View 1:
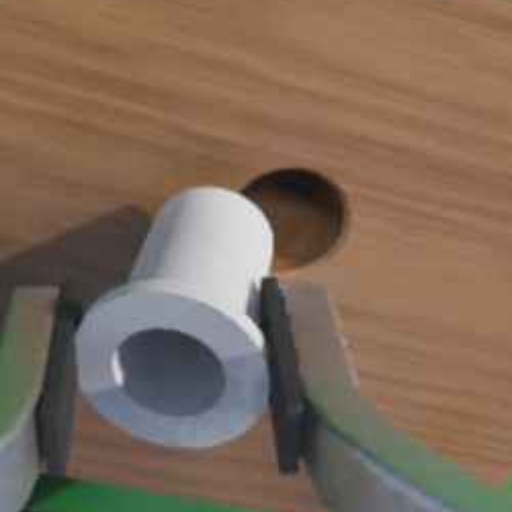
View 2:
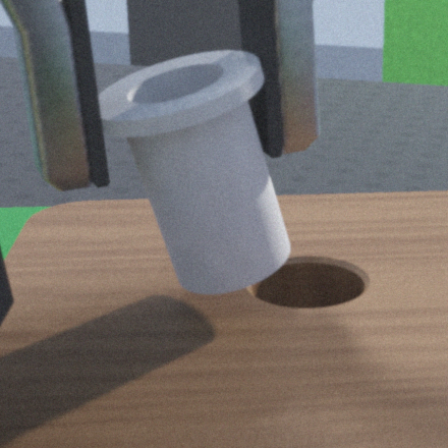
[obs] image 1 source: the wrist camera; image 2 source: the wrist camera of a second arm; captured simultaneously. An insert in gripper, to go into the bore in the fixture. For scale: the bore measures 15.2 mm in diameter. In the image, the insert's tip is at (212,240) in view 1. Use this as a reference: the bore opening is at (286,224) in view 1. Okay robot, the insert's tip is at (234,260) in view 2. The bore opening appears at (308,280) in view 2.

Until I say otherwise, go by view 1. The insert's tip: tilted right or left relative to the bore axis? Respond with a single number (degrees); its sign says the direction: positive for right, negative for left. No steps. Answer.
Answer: 15
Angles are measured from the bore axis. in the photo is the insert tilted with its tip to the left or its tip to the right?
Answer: right
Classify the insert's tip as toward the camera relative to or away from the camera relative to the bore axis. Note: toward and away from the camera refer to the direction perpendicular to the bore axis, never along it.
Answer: Toward
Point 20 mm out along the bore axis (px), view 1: (317,319)
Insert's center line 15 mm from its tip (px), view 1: (188,314)
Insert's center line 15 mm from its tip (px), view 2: (200,157)
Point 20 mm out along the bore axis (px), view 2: (307,136)
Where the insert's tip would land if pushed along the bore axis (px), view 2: (235,291)
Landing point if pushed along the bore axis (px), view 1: (208,222)
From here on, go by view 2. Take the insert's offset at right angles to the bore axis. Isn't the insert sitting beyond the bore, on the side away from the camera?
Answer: No
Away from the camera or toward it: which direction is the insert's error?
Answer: Toward the camera.
